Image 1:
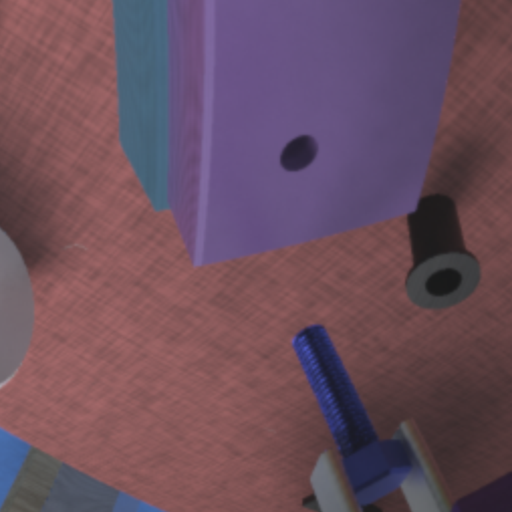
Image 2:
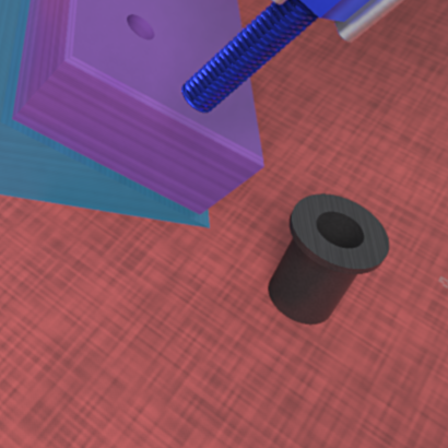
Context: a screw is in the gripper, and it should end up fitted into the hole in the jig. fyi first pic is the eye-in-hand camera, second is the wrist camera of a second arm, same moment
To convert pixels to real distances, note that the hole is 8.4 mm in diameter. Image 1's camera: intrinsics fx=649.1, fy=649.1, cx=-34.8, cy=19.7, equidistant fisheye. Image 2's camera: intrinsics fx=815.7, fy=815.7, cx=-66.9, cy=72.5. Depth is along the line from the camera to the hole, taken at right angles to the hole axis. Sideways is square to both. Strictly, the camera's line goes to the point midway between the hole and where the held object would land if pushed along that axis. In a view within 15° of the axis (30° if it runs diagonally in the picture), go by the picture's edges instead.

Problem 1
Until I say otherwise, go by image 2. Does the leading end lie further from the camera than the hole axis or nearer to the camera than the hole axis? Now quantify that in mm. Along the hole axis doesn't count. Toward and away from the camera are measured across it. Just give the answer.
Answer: nearer, 33 mm
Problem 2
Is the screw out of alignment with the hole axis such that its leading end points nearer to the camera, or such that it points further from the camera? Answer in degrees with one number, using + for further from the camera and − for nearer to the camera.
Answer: 0
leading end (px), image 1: (308, 335)
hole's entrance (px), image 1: (299, 153)
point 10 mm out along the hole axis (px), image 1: (321, 184)
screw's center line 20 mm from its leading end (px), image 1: (342, 409)
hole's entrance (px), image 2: (140, 27)
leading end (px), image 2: (195, 98)
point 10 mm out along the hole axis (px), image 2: (165, 0)
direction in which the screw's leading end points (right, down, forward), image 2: [-0.45, 0.61, 0.66]
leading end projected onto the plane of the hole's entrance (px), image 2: (150, 138)
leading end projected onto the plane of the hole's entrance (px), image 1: (284, 287)
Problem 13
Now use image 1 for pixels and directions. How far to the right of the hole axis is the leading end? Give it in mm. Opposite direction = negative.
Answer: -17
